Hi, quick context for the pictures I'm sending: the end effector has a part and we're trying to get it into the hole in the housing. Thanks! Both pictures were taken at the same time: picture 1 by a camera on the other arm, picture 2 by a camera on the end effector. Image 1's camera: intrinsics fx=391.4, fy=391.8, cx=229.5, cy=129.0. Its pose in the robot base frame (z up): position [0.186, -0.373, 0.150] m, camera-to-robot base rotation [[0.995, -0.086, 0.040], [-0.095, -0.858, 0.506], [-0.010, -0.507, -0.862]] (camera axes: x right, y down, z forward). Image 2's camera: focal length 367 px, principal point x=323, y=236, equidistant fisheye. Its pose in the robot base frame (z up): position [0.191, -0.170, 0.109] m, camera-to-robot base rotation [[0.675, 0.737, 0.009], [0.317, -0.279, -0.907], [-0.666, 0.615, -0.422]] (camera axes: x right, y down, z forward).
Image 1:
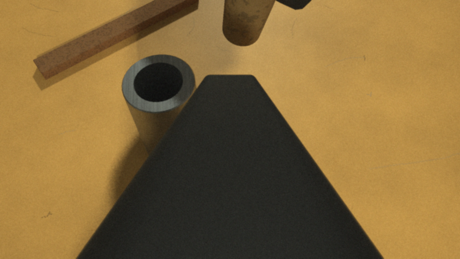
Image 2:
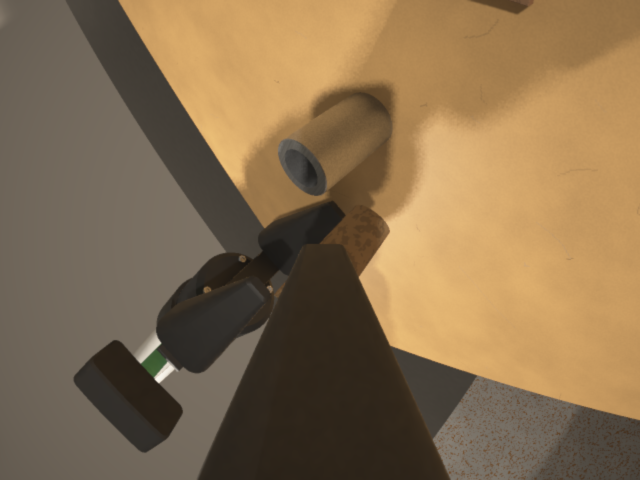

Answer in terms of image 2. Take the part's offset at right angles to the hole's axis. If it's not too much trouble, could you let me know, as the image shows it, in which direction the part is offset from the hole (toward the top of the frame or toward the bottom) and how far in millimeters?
Toward the bottom of the frame, 29.5 mm
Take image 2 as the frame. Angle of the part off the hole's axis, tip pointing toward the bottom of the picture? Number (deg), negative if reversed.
-8
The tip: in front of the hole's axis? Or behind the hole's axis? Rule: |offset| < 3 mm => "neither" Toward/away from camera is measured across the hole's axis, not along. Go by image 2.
in front
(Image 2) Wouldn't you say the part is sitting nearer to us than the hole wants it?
Yes
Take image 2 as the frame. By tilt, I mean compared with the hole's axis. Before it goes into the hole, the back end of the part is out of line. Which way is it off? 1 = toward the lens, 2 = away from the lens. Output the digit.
2
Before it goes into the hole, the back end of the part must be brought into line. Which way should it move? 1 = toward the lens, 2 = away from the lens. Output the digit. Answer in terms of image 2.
1
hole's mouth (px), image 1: x=158, y=81
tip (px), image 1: x=241, y=29
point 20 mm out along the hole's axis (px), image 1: x=147, y=41
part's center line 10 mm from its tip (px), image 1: x=245, y=12
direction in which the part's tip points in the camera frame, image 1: [-0.13, 0.35, 0.93]
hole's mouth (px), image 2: x=300, y=168
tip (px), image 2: x=372, y=220
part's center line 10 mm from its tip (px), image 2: x=353, y=243
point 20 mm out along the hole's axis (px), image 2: x=261, y=199
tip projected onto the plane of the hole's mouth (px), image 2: x=378, y=213
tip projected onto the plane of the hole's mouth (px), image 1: x=241, y=36
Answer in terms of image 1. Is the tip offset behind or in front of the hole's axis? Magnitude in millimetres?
17.1 mm behind
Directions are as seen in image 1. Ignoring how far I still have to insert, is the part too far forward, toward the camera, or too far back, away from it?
It's too far back.
